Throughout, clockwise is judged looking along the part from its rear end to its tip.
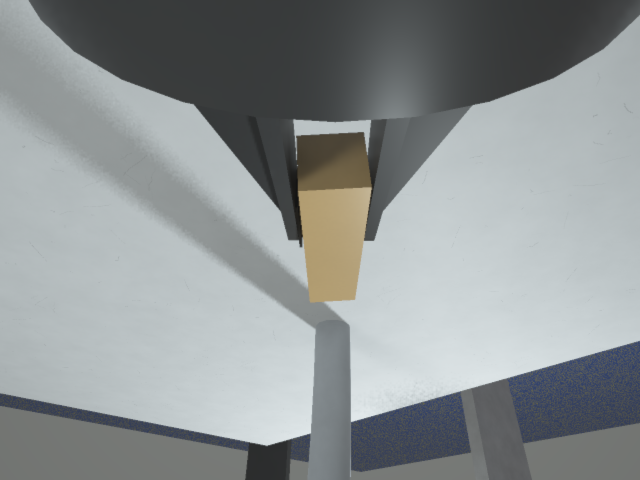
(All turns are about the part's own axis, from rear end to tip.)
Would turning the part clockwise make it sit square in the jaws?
Yes
